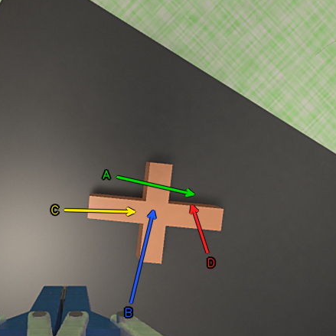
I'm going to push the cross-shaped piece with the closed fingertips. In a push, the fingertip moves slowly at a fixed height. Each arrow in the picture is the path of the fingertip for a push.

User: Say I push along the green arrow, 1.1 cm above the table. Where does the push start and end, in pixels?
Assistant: From (117, 177) to (192, 194)

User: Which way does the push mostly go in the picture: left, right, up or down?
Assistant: right

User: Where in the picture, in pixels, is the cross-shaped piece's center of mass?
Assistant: (153, 211)

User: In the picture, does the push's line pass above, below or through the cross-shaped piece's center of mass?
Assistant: Above it

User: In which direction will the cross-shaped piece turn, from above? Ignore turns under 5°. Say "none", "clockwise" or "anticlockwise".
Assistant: clockwise
